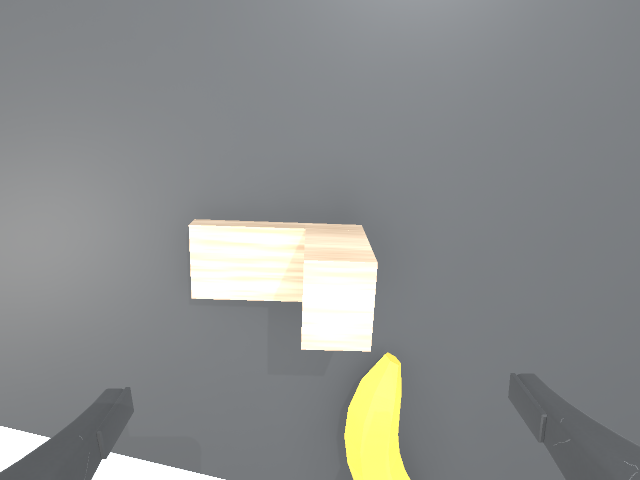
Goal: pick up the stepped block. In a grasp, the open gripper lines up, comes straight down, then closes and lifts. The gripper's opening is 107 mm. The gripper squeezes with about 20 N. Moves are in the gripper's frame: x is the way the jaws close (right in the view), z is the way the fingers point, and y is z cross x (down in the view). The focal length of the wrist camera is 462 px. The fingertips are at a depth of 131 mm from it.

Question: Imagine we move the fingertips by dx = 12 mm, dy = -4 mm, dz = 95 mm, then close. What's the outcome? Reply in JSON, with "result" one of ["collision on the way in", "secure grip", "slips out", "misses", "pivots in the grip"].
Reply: {"result": "secure grip"}

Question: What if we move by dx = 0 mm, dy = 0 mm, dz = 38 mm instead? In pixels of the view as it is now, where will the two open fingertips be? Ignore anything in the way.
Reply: [171, 335] and [466, 324]

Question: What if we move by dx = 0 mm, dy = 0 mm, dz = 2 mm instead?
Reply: [135, 394] and [505, 380]

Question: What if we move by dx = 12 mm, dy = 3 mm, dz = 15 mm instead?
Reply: [188, 378] and [525, 365]

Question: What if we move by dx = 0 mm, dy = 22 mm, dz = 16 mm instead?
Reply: [158, 429] and [482, 417]

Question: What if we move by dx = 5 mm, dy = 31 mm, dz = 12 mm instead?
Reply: [174, 459] and [501, 446]

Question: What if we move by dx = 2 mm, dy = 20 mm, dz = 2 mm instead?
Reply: [152, 453] and [507, 439]
